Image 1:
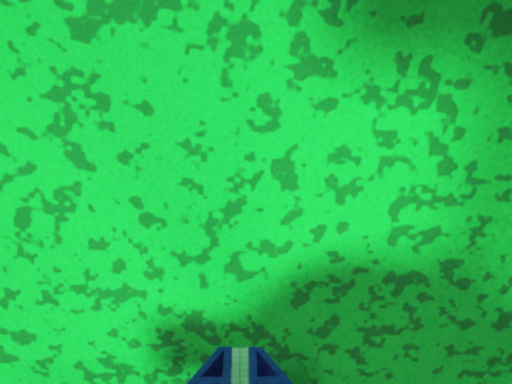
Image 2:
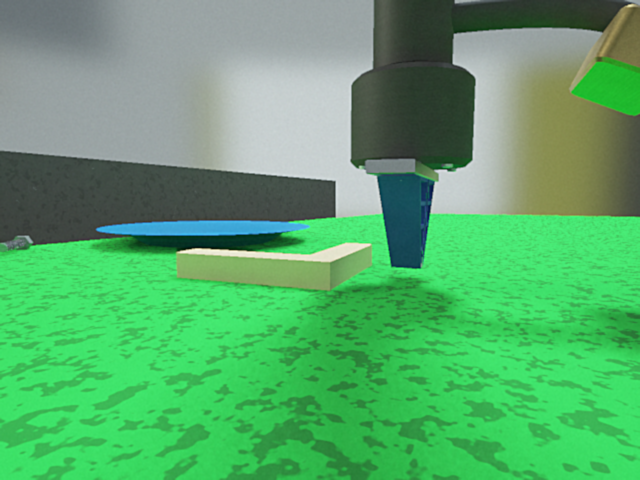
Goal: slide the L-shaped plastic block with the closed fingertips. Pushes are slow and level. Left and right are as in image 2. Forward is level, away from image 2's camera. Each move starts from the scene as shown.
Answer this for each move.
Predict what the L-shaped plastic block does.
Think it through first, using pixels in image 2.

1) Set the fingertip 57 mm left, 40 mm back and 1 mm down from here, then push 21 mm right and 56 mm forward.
Center of mass: (295, 264)
Path: (300, 282) to (341, 263)
Looking along the push, its line passes 29 mm right of the center of mass.
Pushing on the right turns it counterclockwise.
Answer: It slides, and turns counterclockwise by about 30° (seen from above).

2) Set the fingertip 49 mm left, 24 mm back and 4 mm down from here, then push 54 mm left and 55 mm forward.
Center of mass: (295, 264)
Path: (317, 281) to (231, 263)
Looking along the push, its line passes 24 mm left of the center of mass.
Pushing on the left turns it clockwise.
Answer: It slides, and turns clockwise by about 15° (seen from above).

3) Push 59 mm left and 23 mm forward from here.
Center of mass: (295, 264)
Path: (407, 266) to (301, 260)
The line of the push goes through the center of mass.
That leaves almost no lever to turn it.
Answer: It slides along with almost no turn.

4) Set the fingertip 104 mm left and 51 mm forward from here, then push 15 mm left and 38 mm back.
Center of mass: (295, 264)
Path: (236, 253) to (197, 262)
Looking along the push, its line passes 48 mm right of the center of mass.
Pushing on the right turns it counterclockwise.
Answer: It slides, and turns counterclockwise by about 25° (seen from above).

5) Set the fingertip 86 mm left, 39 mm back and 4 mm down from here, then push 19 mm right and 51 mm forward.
Center of mass: (295, 264)
Path: (236, 288) to (287, 270)
Looking along the push, its line passes 1 mm right of the center of mass.
That leaves almost no lever to turn it.
Answer: It slides along with almost no turn.
